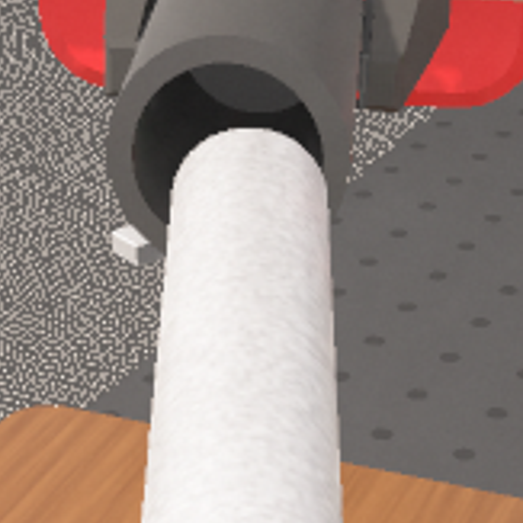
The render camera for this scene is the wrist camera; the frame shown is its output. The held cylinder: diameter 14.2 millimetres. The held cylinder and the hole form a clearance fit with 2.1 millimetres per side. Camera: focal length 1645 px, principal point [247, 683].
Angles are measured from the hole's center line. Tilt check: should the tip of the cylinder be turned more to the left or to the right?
right

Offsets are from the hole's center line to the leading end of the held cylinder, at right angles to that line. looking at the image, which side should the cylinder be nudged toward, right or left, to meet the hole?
left

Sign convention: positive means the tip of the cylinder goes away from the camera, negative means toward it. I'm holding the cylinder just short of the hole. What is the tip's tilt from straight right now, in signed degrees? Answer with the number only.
-4

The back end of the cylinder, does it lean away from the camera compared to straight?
Yes
